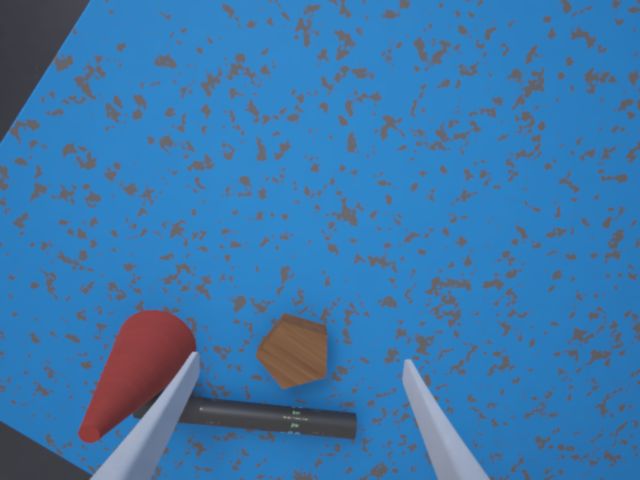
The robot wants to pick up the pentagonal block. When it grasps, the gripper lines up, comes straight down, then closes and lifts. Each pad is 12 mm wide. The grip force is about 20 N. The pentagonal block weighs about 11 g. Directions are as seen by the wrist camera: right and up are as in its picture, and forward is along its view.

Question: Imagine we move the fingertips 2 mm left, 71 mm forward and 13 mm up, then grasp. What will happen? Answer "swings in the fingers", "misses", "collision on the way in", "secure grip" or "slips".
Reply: misses

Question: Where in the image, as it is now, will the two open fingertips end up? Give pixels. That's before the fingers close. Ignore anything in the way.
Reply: (233, 303) and (373, 308)

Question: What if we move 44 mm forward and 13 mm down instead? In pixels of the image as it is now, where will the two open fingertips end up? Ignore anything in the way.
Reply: (226, 359) and (385, 365)

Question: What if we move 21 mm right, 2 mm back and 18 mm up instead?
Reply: (249, 319) and (455, 327)
